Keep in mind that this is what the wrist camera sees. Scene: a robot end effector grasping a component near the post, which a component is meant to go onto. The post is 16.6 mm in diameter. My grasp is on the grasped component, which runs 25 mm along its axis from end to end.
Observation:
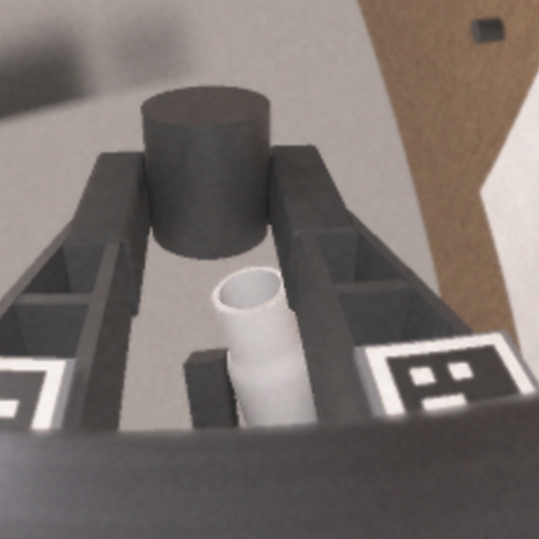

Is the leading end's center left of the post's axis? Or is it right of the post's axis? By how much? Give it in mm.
left, 4 mm
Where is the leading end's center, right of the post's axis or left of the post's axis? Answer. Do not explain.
left
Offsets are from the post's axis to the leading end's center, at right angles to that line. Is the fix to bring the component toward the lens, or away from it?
Away from the lens, 3 mm.
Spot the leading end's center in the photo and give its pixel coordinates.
[210, 228]
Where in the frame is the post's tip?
[249, 288]
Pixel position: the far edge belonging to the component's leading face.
[204, 201]
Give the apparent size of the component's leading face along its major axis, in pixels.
117 px
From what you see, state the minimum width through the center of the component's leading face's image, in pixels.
59 px
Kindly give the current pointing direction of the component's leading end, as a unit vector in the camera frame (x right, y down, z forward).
[0.02, 0.89, 0.46]
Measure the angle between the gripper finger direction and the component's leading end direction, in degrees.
90 degrees
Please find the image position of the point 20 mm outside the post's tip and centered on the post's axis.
[227, 207]
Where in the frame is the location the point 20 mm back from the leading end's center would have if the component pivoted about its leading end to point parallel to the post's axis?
[181, 132]
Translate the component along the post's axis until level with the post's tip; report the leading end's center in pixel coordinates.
[232, 303]
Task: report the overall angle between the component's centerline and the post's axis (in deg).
13 degrees
